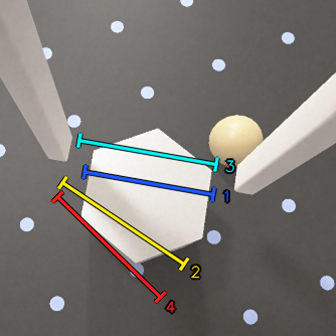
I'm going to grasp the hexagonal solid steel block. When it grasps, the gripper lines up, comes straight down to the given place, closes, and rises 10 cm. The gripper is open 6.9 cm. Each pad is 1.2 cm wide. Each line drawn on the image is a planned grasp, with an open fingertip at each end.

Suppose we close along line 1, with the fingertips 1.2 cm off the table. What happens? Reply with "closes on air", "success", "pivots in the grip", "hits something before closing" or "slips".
success
